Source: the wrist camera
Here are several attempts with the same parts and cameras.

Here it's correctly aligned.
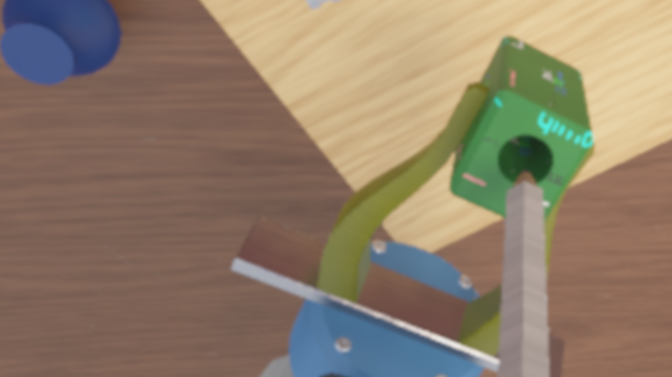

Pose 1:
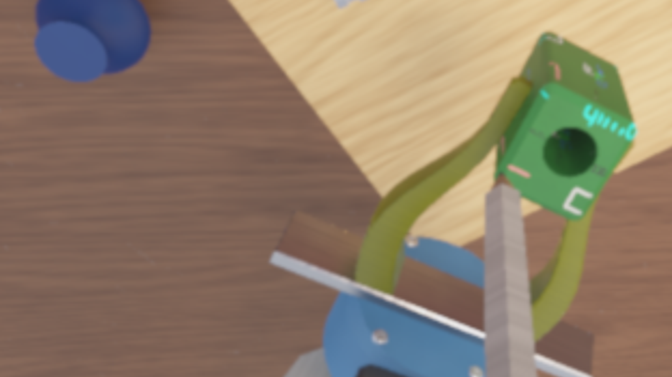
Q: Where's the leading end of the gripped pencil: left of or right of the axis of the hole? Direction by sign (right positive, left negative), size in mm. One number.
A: -17

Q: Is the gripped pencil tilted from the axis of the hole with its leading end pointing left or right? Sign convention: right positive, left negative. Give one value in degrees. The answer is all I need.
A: -3

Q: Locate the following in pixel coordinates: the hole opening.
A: (570, 152)

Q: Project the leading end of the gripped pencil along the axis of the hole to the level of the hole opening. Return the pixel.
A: (502, 156)

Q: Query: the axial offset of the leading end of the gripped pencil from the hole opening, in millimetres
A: 10 mm
